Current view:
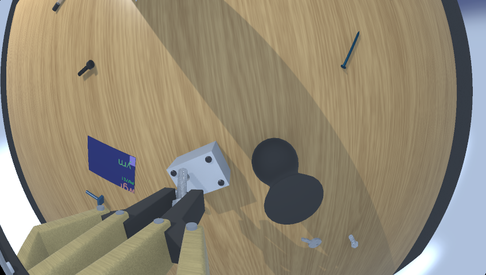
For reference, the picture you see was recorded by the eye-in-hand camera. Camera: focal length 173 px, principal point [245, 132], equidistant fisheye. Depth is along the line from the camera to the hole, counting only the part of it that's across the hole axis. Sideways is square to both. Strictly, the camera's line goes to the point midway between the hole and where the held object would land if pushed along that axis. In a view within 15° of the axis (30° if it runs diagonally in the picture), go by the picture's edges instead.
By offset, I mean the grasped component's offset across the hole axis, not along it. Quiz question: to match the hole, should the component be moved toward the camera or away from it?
Away from it
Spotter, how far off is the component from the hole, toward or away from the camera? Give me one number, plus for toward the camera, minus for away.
+8 mm
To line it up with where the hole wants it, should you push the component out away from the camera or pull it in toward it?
Push out
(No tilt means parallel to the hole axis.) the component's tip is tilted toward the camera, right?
yes
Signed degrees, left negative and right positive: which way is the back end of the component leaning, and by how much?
+19°
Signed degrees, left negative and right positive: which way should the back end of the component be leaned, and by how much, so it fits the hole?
-19°
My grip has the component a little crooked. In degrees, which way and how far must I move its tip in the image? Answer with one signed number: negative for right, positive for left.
-19°
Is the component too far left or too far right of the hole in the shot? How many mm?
Left, 5 mm
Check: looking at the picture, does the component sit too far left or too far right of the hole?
Too far left
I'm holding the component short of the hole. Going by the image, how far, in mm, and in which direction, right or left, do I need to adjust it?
5 mm, right
